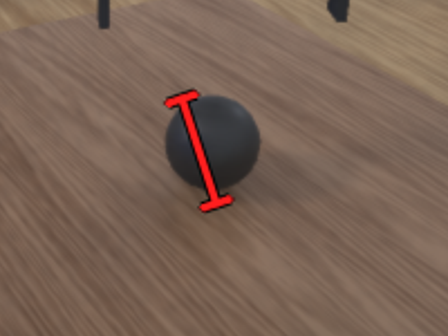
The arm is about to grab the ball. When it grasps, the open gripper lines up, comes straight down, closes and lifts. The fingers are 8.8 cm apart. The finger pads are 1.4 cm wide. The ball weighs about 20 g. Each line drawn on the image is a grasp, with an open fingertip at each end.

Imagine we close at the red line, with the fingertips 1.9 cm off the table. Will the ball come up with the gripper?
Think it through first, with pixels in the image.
Open fingertips: (181, 98) and (216, 203)
Way in: clear.
The fingers overlap it by 2.1 cm from their tips.
Width at the pads: 3.9 cm
Once gripped, the pads press on it head-on.
Weight: about 20 g
Center of mass: (212, 142), 0.6 cm horizontally from the middle of where it's gripped
The pads can hold that.
Answer: Yes
